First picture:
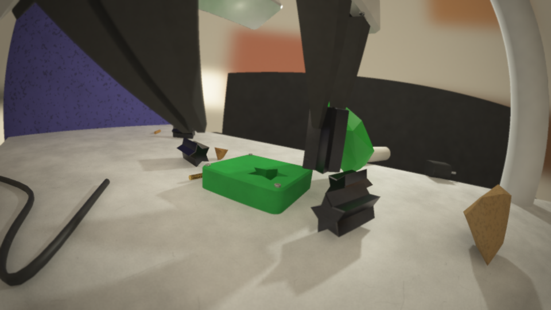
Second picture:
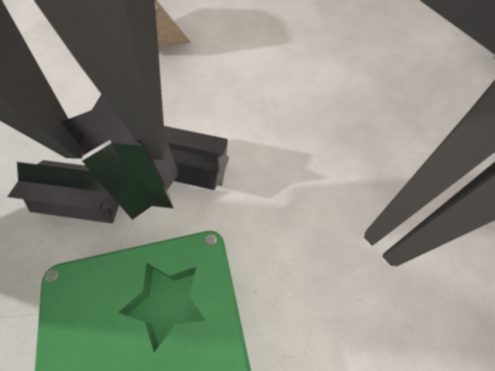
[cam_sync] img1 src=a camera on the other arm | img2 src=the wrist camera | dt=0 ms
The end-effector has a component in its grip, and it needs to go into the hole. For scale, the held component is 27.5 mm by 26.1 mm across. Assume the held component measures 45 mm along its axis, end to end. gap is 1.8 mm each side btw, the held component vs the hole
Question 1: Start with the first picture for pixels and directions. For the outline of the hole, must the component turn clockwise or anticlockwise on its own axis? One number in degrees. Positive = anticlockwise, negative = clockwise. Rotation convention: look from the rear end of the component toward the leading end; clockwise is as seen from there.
14

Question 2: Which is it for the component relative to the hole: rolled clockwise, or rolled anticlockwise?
Clockwise

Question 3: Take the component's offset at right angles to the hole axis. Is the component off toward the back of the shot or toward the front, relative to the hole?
Toward the front

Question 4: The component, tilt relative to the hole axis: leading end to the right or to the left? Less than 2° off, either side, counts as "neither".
neither
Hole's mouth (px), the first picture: (267, 173)
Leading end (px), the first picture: (320, 169)
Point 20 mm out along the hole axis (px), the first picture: (270, 149)
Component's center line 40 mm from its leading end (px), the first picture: (328, 114)
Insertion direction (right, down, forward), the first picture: [-0.11, 0.98, 0.18]
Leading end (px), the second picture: (149, 190)
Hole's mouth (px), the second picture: (164, 301)
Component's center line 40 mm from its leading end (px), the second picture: (113, 131)
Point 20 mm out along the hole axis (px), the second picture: (150, 292)
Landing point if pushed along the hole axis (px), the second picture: (157, 204)
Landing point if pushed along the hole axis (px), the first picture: (317, 186)

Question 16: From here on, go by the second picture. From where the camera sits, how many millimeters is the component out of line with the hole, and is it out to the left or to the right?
9 mm, to the left

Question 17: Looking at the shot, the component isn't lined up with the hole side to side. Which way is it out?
Left
